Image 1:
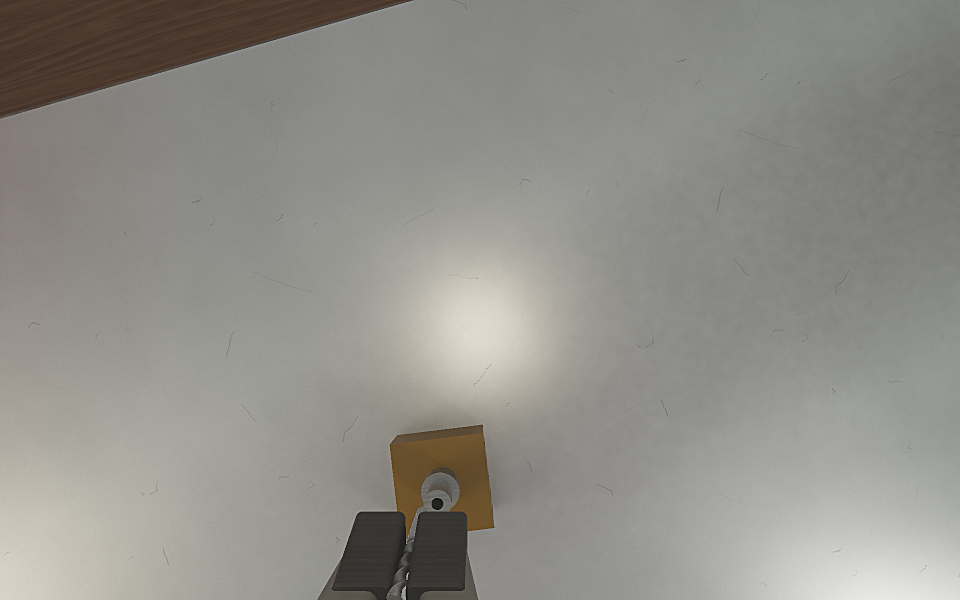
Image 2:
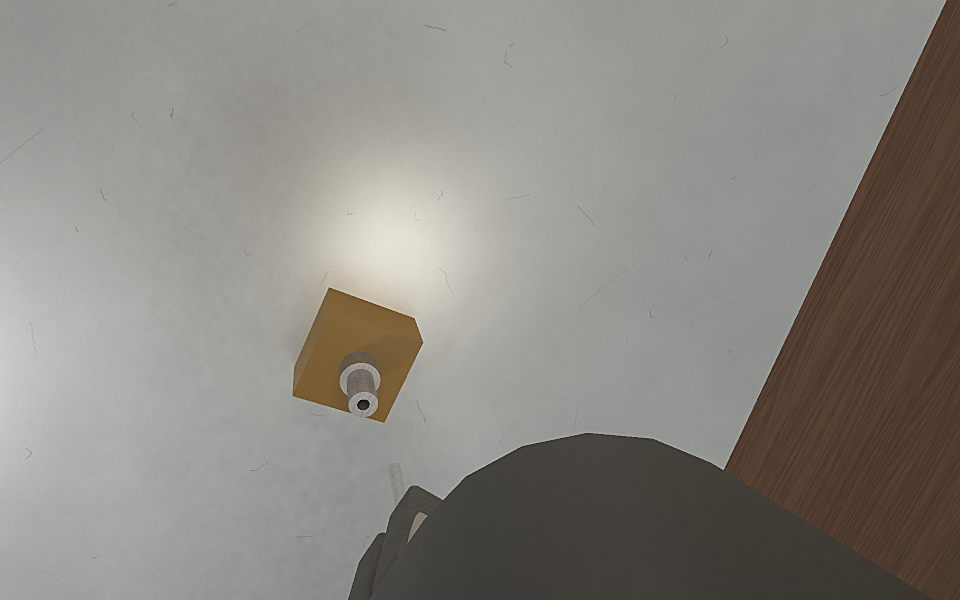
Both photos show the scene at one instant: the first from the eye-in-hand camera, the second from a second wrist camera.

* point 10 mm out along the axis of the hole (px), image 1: [435, 513]
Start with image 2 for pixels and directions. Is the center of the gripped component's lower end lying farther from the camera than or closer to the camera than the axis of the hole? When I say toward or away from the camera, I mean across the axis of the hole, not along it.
farther
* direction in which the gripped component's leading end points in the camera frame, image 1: [0.00, 0.05, 1.00]
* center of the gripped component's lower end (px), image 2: [394, 467]
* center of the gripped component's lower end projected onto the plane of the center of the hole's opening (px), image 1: [431, 485]
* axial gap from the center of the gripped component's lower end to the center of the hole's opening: 29.7 mm
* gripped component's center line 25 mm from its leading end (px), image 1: [412, 544]
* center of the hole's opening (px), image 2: [363, 404]
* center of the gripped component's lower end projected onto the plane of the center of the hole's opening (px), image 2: [383, 407]
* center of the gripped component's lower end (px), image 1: [422, 512]
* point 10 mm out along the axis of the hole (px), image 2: [365, 423]
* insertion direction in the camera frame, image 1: [0.00, 0.05, 1.00]
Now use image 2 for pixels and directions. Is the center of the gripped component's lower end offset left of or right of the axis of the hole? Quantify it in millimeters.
5.4 mm right
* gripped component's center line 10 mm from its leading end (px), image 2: [399, 492]
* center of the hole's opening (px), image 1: [437, 503]
